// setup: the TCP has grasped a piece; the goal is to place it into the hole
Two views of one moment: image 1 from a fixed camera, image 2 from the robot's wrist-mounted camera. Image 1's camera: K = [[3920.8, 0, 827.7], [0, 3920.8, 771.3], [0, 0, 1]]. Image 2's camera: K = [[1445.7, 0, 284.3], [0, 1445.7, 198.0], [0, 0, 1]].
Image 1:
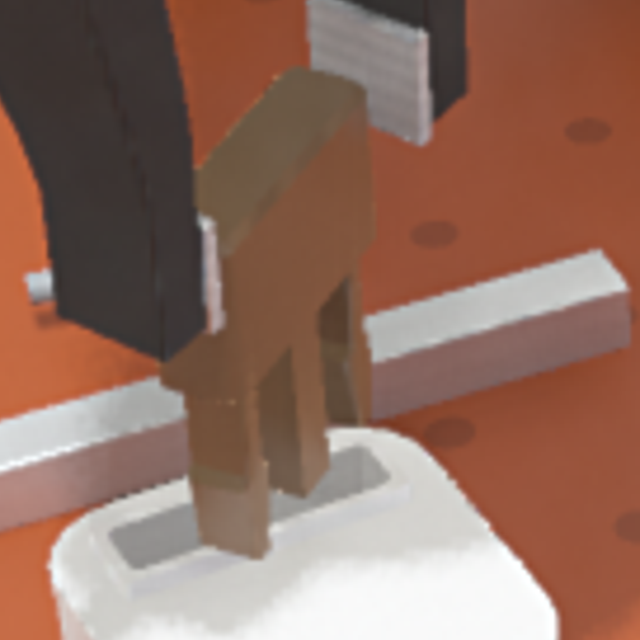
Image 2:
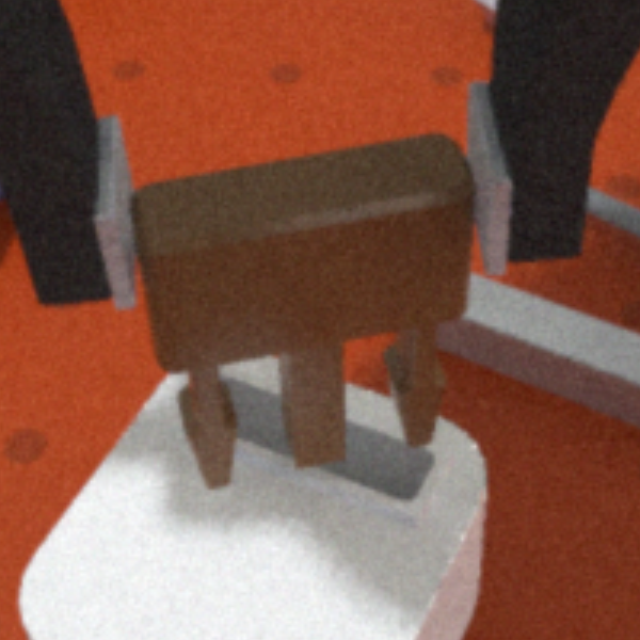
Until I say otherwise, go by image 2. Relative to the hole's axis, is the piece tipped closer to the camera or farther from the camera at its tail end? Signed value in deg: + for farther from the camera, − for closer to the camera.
-2

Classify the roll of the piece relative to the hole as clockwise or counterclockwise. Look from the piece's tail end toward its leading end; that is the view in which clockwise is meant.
Counterclockwise

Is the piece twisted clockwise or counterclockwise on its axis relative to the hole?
Counterclockwise

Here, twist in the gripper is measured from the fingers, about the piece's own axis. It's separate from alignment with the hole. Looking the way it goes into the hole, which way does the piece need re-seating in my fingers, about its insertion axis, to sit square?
Clockwise

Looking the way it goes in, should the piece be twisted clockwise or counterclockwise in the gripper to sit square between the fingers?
It should be twisted clockwise in the gripper.

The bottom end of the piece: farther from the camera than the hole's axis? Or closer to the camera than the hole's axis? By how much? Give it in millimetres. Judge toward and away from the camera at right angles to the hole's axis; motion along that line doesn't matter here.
6.0 mm closer
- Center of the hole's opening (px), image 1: [250, 506]
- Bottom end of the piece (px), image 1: [288, 478]
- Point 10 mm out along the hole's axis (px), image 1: [240, 437]
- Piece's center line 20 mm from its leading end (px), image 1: [273, 338]
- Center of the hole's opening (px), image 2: [309, 435]
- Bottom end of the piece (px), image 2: [314, 442]
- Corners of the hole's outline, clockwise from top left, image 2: [216, 372], [439, 453], [412, 504], [184, 417]
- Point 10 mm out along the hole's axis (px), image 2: [307, 385]
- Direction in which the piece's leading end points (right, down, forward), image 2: [0.04, 0.72, 0.70]
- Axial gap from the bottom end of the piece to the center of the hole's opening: 6.1 mm
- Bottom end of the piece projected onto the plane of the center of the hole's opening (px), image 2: [315, 472]
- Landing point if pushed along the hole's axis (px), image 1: [294, 520]

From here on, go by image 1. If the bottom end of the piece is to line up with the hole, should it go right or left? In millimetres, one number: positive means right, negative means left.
-4.7

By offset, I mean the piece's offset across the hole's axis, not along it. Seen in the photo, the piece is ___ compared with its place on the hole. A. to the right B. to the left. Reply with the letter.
A

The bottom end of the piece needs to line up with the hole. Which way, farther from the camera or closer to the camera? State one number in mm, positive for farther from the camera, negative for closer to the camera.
3.7

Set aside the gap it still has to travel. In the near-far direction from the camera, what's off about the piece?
It's too near the camera.
